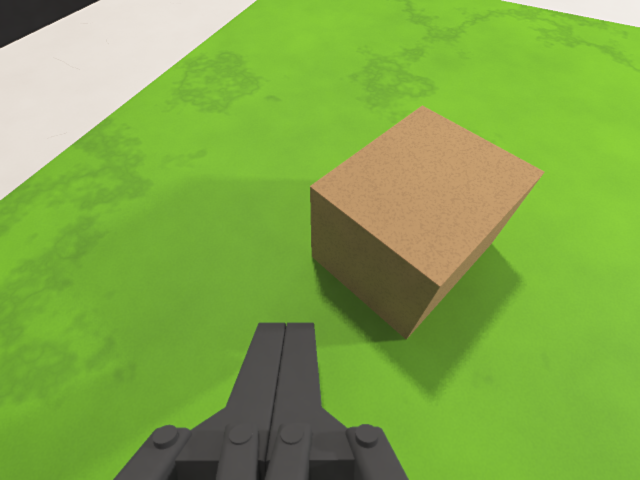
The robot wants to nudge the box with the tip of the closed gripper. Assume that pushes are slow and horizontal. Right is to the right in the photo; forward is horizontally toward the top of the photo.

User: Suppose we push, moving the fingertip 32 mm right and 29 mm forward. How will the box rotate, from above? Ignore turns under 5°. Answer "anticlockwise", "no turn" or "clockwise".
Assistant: no turn

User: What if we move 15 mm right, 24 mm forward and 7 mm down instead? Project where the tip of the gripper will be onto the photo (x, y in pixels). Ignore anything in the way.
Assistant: [328, 281]
